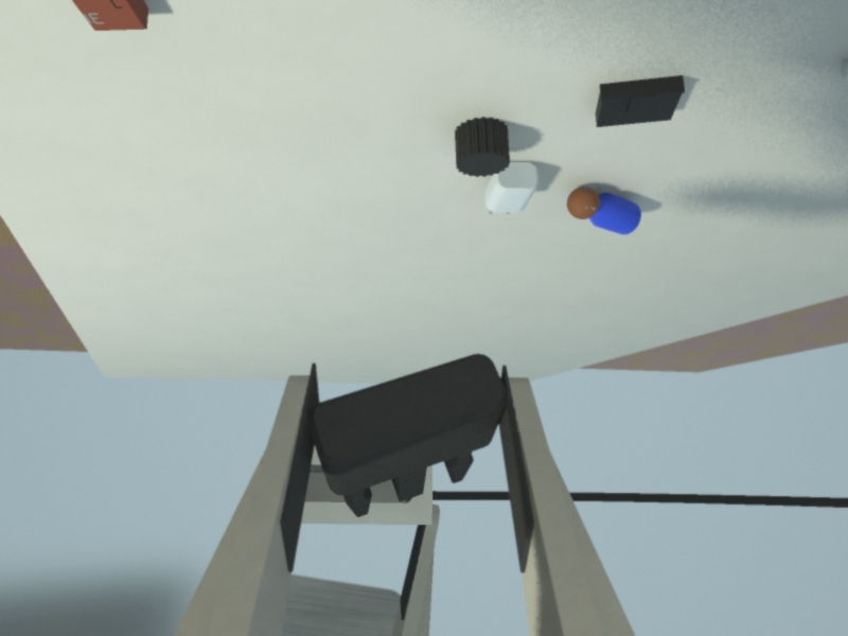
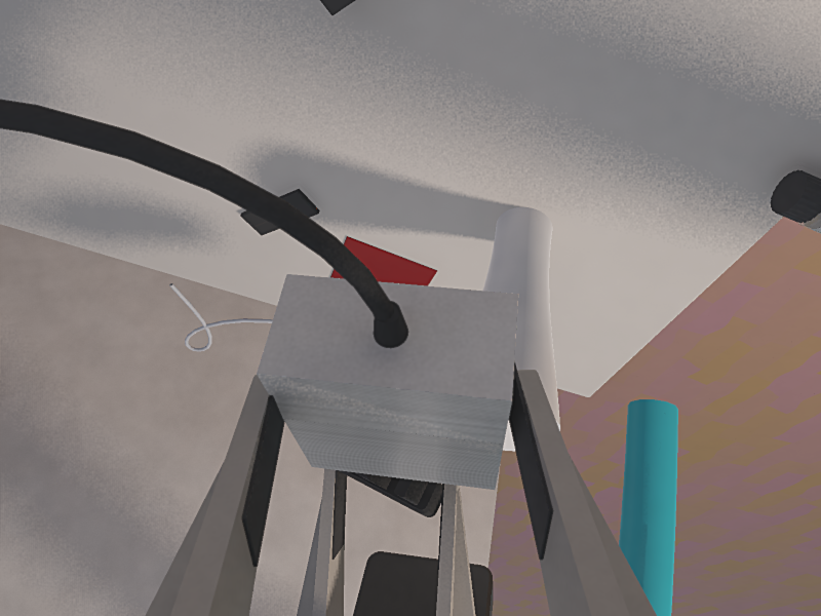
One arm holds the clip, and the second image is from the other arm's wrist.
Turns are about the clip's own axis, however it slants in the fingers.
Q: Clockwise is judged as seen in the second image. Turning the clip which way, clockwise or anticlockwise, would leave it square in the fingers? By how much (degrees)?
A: anticlockwise, 19.8°

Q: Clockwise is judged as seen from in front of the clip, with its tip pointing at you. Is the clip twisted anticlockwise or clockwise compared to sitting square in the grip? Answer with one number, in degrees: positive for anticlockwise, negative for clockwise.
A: -19.8

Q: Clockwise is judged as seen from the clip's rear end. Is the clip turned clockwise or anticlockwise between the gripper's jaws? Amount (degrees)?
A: anticlockwise, 19.8°

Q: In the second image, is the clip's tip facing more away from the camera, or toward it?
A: toward
